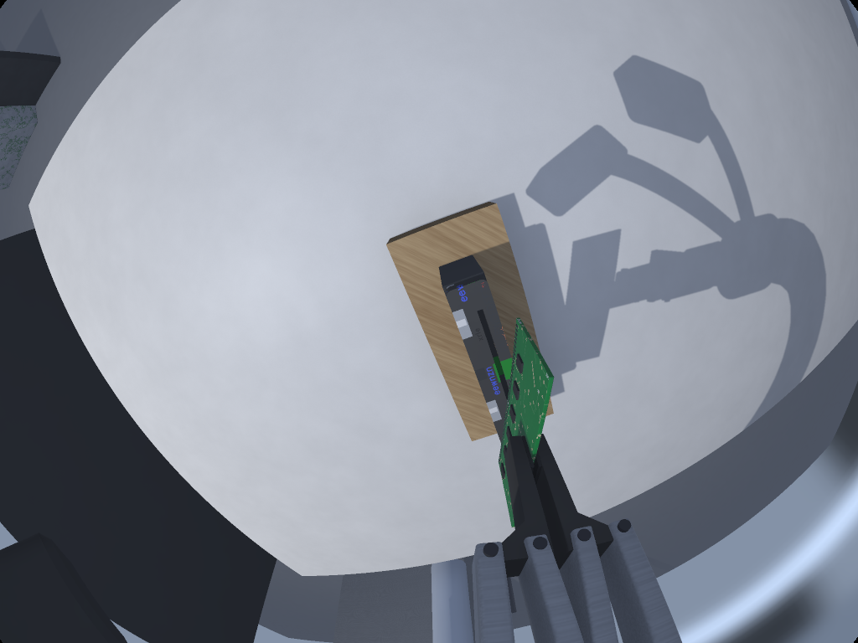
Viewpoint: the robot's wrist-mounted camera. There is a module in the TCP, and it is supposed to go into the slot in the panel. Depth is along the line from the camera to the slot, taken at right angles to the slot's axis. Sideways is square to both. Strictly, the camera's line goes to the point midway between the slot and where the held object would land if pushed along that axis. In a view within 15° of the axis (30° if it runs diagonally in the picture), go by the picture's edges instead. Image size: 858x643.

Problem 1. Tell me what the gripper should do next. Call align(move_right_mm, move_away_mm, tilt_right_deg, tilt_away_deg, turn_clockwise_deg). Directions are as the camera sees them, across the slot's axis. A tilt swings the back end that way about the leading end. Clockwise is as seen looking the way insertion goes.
align(0.9, -1.1, 1, -1, -19)

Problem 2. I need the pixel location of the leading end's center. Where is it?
(508, 401)

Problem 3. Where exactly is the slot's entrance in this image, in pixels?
(505, 387)

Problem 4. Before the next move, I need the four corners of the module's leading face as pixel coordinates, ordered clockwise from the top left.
(515, 322), (519, 322), (501, 458), (498, 458)

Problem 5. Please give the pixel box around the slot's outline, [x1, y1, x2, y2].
[477, 311, 524, 443]

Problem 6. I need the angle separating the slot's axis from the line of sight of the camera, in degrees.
37

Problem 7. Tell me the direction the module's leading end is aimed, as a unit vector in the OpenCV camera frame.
[0.00, -0.42, 0.91]

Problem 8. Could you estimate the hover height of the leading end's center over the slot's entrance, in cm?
1.1

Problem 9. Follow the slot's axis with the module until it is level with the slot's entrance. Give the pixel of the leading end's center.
(504, 389)

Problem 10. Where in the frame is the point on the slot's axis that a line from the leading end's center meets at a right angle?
(509, 399)

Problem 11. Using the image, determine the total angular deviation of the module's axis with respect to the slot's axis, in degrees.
2
